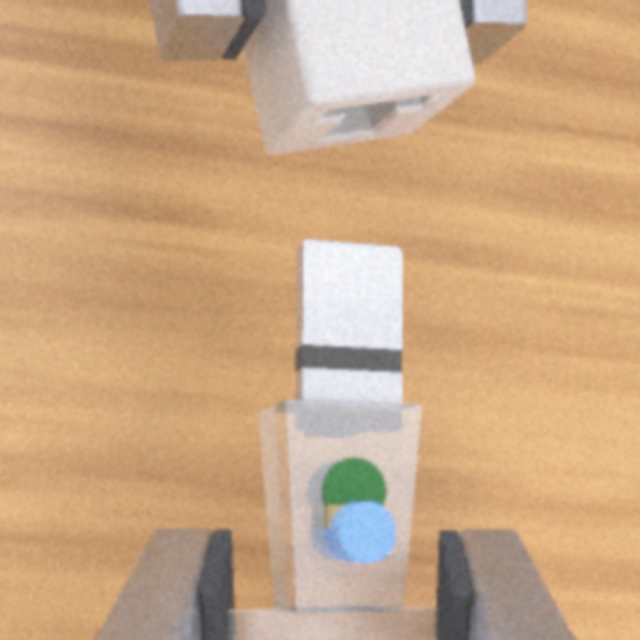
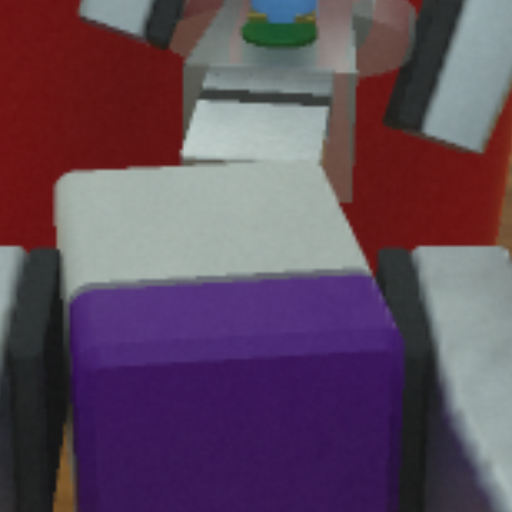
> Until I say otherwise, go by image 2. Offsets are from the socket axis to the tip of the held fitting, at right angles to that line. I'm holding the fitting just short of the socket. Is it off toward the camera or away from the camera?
It's off away from the camera.

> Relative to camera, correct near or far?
Near

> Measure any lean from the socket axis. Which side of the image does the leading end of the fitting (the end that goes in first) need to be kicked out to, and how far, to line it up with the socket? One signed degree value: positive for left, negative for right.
-14°

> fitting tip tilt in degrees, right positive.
-14

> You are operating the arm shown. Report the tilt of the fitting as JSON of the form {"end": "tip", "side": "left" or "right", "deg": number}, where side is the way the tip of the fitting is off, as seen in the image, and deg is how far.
{"end": "tip", "side": "left", "deg": 14}

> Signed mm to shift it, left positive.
6.1 mm

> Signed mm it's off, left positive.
-6.1 mm
